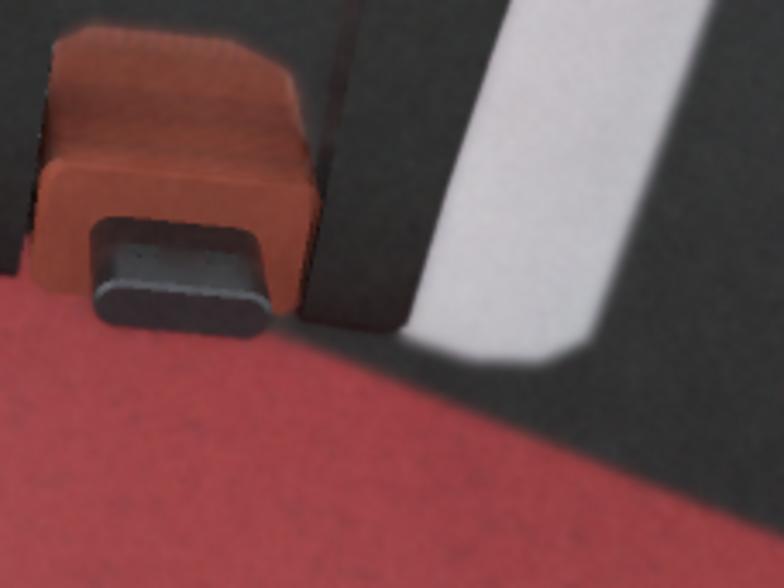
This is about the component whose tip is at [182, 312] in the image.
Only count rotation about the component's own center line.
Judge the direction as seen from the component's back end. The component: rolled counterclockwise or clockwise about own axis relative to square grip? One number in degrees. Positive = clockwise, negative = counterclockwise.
1
